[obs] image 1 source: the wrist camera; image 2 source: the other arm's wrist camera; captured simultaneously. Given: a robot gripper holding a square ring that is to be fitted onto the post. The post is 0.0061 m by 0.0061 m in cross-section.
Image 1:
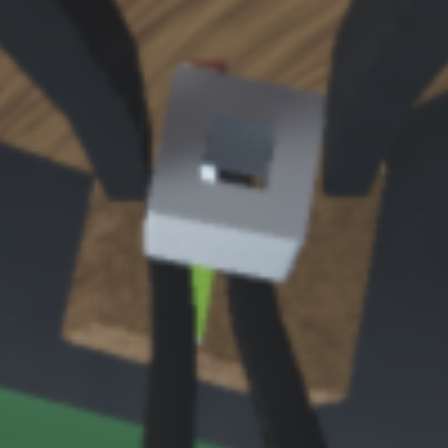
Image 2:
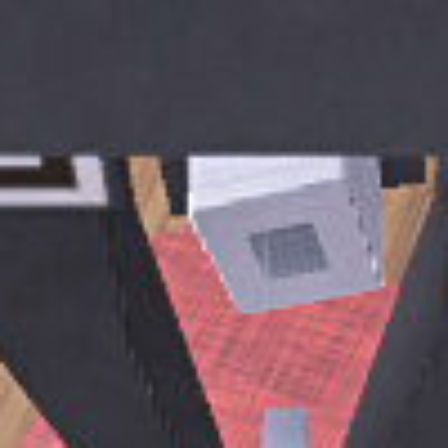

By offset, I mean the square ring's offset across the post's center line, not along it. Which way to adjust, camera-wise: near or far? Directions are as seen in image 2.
Far.
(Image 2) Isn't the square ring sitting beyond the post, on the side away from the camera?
No
